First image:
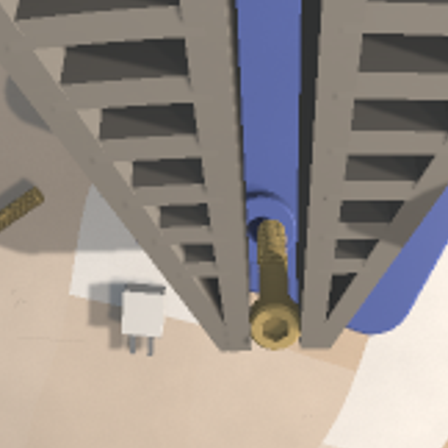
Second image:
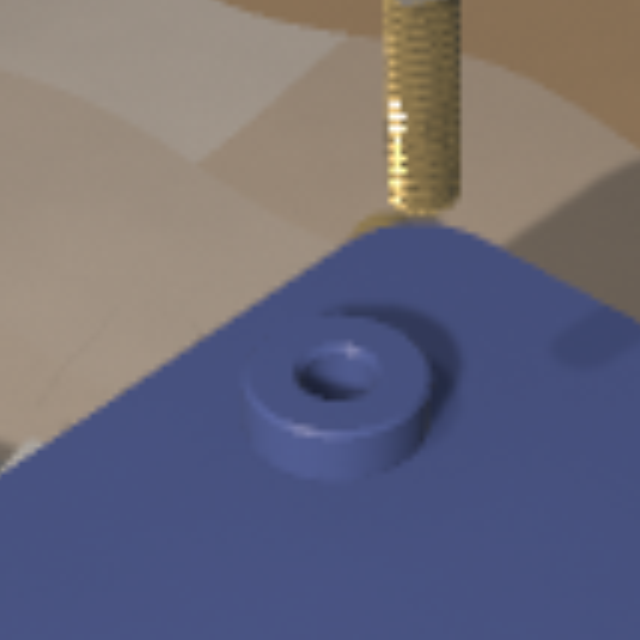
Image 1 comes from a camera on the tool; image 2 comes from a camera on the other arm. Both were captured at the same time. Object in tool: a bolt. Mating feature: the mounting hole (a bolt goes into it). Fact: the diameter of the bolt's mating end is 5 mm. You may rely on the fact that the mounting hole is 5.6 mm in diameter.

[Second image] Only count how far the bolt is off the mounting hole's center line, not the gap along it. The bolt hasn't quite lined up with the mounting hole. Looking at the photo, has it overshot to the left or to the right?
It has overshot to the right.
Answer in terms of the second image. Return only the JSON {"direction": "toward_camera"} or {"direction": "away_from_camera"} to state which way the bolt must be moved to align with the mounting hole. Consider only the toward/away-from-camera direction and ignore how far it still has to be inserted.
{"direction": "away_from_camera"}
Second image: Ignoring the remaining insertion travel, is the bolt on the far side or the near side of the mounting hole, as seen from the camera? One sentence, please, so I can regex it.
It is on the near side.
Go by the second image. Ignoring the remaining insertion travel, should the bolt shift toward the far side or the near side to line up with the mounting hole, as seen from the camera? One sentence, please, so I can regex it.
It should shift toward the far side.
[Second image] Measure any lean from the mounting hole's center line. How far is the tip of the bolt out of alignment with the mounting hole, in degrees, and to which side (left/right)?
4 degrees, right
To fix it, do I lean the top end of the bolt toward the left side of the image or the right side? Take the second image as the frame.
Right side
